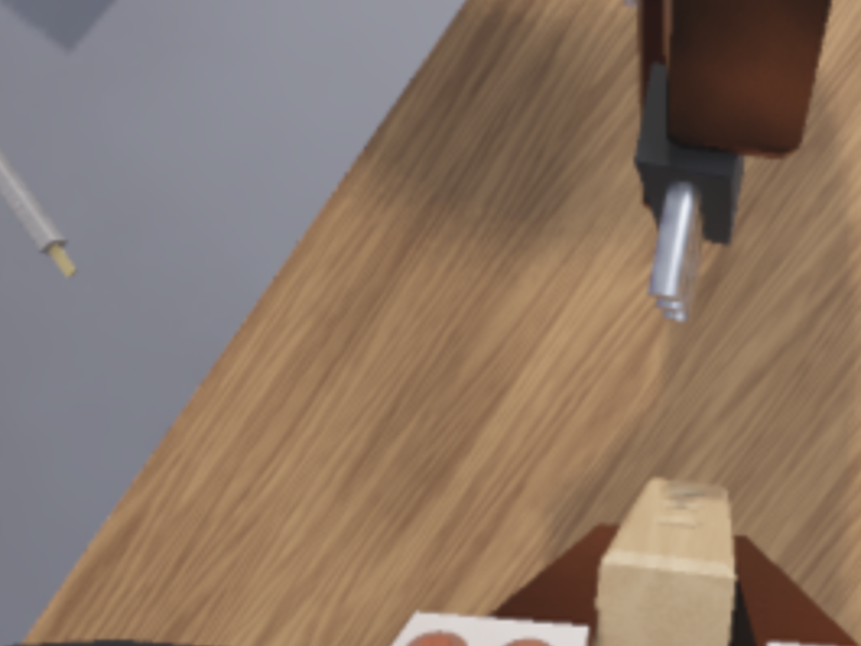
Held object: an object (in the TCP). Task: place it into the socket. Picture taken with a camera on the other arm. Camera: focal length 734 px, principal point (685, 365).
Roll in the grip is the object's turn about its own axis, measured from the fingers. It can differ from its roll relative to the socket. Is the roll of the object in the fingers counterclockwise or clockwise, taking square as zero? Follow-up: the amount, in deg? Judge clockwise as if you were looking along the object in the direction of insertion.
11 degrees clockwise
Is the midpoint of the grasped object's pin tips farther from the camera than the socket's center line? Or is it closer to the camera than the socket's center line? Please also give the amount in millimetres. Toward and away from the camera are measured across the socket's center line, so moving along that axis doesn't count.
Hard to tell from this view: somewhere between 8 mm closer and 3 mm farther. A closer look or another angle would help.
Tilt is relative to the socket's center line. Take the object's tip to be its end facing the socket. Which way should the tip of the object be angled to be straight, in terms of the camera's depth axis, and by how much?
Away from the camera, 3°
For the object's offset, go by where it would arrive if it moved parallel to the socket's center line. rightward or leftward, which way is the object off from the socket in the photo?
leftward
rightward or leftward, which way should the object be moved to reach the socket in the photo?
rightward
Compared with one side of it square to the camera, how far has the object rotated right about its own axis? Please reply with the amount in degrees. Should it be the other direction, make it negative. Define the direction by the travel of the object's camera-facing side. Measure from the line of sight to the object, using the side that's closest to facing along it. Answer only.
-6
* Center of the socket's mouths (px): (681, 505)
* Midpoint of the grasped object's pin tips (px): (670, 310)
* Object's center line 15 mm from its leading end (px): (688, 214)
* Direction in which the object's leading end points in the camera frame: [-0.19, 0.98, -0.06]
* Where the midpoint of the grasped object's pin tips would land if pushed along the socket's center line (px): (649, 505)
